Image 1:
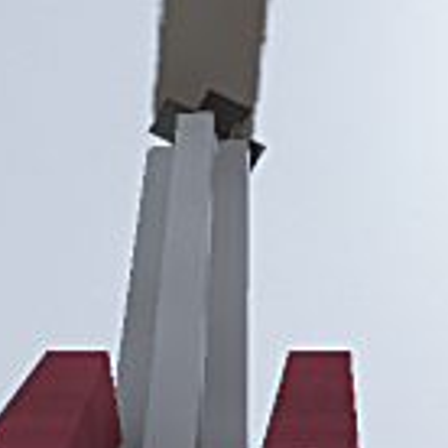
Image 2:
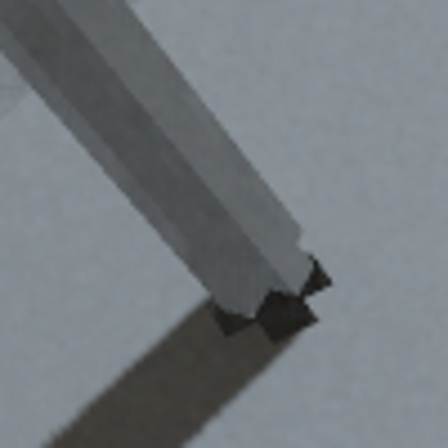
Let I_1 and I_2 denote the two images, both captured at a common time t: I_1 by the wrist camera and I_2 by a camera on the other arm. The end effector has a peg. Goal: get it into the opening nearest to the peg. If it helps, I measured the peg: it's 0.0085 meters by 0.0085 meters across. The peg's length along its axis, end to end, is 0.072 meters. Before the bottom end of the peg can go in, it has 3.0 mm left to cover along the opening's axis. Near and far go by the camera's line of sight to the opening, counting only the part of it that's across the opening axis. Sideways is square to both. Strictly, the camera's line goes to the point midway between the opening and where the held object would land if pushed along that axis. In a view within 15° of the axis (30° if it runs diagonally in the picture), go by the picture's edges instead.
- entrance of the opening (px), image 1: (207, 139)
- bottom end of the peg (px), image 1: (199, 158)
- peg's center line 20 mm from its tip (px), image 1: (192, 256)
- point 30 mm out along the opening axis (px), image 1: (121, 359)
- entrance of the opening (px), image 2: (269, 294)
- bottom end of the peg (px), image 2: (263, 270)
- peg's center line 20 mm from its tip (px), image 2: (142, 121)
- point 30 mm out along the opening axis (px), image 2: (191, 30)
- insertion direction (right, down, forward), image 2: [0.02, 0.59, 0.81]
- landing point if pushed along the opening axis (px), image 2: (270, 293)
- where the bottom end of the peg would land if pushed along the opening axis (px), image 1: (206, 140)
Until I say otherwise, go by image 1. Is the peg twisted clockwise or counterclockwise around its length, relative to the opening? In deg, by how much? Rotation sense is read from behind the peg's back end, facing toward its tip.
31.3 degrees counterclockwise
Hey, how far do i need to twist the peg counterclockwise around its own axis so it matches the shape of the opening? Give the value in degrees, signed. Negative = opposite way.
-31.3
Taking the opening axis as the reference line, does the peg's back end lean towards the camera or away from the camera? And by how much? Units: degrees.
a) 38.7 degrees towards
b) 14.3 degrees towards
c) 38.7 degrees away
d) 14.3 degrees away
b
